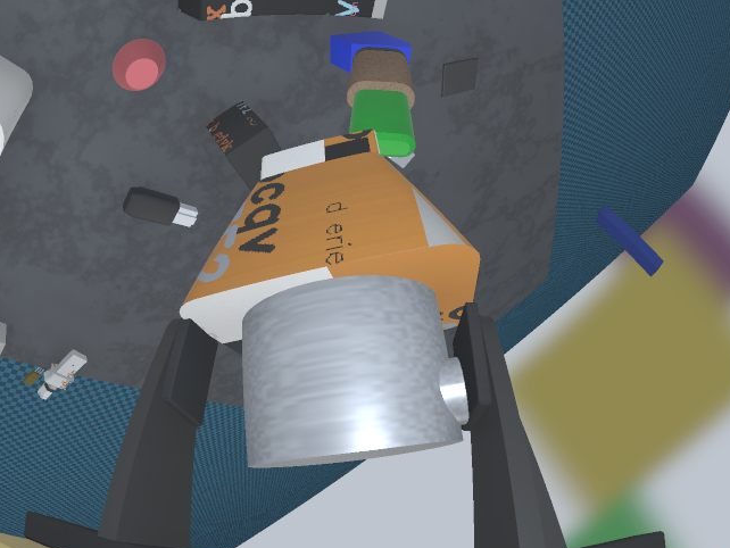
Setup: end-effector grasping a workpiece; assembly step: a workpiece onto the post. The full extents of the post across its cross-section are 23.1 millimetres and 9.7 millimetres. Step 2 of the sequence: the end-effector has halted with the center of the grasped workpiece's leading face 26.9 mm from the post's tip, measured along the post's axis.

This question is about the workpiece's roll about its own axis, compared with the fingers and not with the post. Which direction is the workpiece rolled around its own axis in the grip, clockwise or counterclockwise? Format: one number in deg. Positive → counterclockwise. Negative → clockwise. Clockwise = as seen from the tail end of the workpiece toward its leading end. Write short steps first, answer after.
Across its leading end, its midline runs from (272, 176) to (379, 150)
Square in the fingers, that would run from (269, 171) to (380, 156)
So it's rolled about 9° counterclockwise
=> 9
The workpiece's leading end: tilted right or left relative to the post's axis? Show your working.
Leading end at (324, 162)
50 mm back along its center line: (339, 333)
If it were straight, that would be at (300, 312)
The difference has a component of 37.9 px right
At about 5.12 px/mm, that's 37.9 / 5.12 = 7.4 mm
Its tail end leans asin(7.4 / 50) = 9° that way, so its leading end points left
=> left
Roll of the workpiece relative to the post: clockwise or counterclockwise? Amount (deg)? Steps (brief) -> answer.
Across its leading end, its midline runs from (272, 176) to (379, 150)
Matched to the post, that would run from (268, 167) to (379, 159)
So it's rolled about 14° counterclockwise
=> 14° counterclockwise
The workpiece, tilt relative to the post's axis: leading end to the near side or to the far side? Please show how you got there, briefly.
If it were straight, the workpiece would be seen about 33° from end-on
It's seen about 43° from end-on
Its tail end leans 43 - 33 = 10° to the far side, so its leading end points to the near side
=> near side
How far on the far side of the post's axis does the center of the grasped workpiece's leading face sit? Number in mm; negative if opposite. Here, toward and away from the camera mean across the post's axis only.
-9.3
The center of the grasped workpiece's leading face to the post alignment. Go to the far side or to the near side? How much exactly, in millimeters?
9.3 mm to the far side
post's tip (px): (381, 147)
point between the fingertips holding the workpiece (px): (327, 322)
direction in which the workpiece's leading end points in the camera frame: [-0.13, -0.94, 0.30]
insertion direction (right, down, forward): [0.00, -0.87, 0.49]
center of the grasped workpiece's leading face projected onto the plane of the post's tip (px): (333, 120)
